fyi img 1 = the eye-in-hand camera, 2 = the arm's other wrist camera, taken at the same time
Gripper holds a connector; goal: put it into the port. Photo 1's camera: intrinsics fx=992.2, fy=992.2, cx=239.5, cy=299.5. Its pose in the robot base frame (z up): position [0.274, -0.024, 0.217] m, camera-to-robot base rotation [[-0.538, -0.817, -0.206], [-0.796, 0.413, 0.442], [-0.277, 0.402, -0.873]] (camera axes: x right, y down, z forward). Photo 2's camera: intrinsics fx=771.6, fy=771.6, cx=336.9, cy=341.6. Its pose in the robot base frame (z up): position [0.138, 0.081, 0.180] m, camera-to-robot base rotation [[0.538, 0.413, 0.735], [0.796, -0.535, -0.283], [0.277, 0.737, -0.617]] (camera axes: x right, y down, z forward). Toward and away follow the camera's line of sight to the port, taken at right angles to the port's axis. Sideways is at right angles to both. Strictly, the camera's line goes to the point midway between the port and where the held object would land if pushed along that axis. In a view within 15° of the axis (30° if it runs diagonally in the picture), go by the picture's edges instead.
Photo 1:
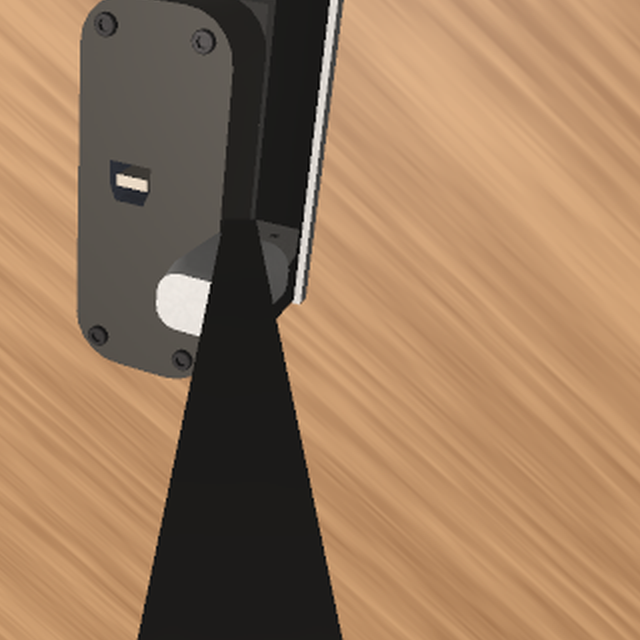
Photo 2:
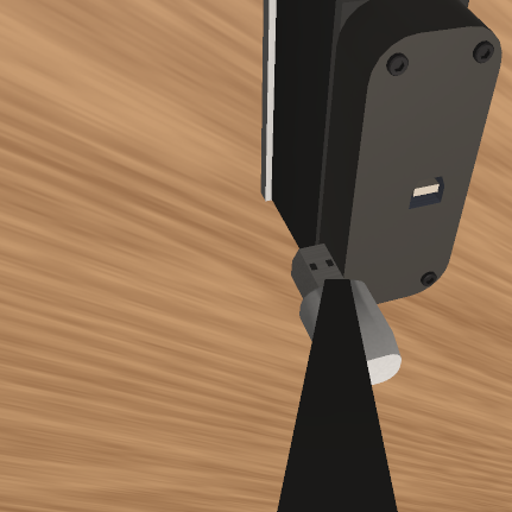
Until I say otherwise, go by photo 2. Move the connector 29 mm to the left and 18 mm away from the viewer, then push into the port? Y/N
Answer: No. That move goes the wrong way. Tilt the connector's tail end 3° toward the viewer, pivoting on its tip. Shift the connector 29 mm to the right and 18 mm away from the viewer. Then guide it straight in.
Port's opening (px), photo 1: (129, 184)
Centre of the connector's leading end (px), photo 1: (274, 244)
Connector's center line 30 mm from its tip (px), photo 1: (197, 304)
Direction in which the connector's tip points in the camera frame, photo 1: [0.39, -0.33, 0.86]
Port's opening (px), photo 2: (427, 192)
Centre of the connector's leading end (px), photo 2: (309, 258)
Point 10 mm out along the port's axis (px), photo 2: (448, 219)
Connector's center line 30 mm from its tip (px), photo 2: (369, 369)
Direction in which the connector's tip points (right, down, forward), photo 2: [-0.39, -0.74, 0.54]
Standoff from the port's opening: 12 mm
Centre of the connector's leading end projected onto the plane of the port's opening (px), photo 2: (288, 221)
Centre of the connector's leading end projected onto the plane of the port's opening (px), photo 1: (298, 222)
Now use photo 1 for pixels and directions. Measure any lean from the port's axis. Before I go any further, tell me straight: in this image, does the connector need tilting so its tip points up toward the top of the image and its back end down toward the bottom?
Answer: Yes
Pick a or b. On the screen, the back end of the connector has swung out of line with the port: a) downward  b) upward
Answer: b
